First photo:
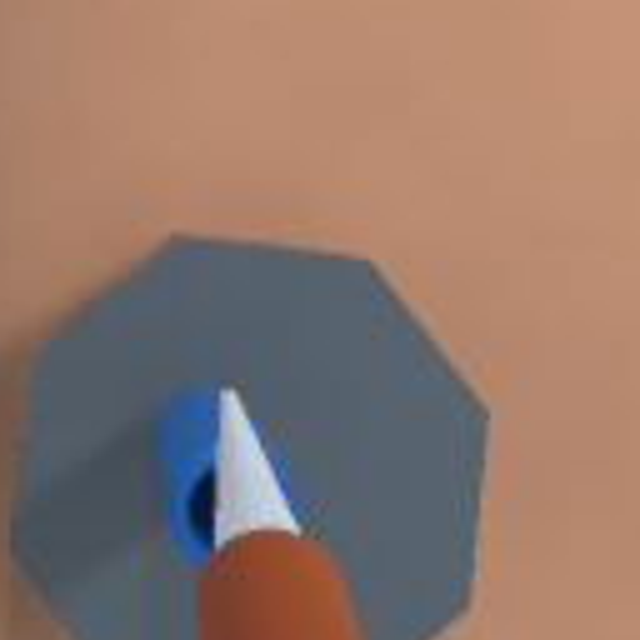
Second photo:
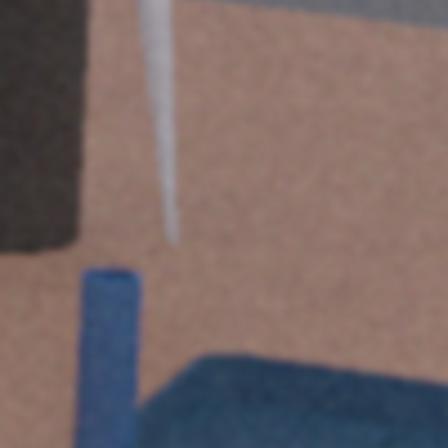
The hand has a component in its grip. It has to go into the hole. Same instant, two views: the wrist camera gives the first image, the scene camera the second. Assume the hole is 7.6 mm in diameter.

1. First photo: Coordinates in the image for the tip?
[228, 397]
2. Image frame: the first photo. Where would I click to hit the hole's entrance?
[233, 510]
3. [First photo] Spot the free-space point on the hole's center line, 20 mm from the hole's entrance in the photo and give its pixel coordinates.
[249, 551]
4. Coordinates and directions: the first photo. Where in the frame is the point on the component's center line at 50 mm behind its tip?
[269, 601]
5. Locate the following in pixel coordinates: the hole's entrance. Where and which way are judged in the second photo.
[111, 273]
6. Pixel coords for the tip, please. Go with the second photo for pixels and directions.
[172, 242]
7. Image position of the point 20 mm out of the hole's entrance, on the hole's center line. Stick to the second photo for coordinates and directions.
[117, 155]
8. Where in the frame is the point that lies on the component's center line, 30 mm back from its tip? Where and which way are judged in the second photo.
[158, 60]
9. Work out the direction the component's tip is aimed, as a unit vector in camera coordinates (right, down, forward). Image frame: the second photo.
[0.10, 0.99, 0.11]
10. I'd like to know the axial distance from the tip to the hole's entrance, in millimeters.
6.4 mm
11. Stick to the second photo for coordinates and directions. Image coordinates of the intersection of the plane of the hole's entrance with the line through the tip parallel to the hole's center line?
[170, 279]
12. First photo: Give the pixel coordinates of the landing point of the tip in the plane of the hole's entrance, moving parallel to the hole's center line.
[224, 389]
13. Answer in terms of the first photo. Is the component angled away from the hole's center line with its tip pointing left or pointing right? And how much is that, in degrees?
0 degrees
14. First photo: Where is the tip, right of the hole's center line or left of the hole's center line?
Left
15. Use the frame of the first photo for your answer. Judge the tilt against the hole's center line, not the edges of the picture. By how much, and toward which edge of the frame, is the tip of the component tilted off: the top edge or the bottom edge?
8° toward the top edge
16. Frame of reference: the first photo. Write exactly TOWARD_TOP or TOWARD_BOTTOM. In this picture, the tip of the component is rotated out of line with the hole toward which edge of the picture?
TOWARD_TOP
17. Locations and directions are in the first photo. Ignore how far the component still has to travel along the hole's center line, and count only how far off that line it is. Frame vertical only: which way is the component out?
Toward the top
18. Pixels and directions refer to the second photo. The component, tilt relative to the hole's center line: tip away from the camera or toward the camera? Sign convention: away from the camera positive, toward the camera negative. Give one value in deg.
-2
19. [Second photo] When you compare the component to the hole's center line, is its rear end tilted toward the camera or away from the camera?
Away
